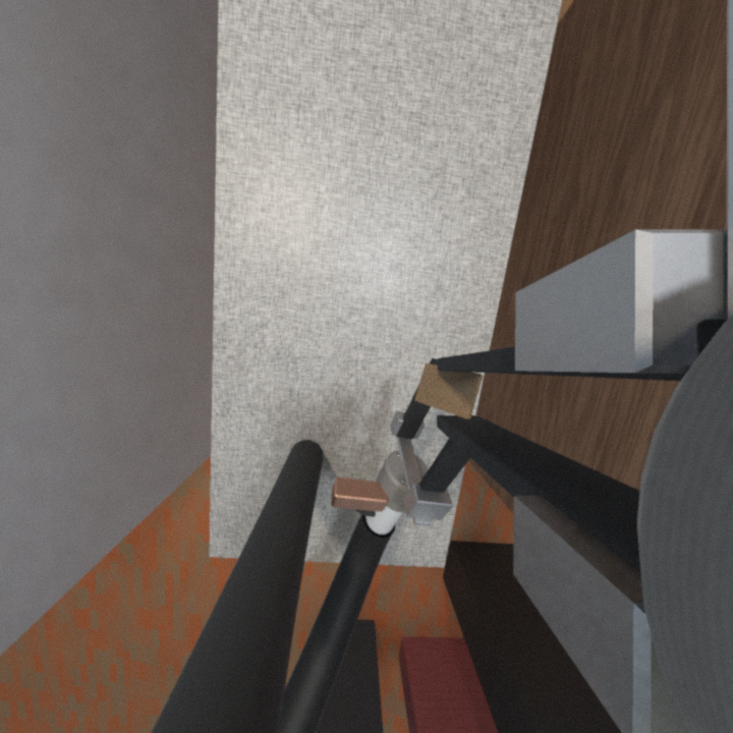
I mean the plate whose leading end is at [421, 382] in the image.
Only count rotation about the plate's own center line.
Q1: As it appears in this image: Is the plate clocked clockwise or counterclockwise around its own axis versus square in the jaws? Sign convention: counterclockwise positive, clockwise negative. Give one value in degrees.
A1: -12.7
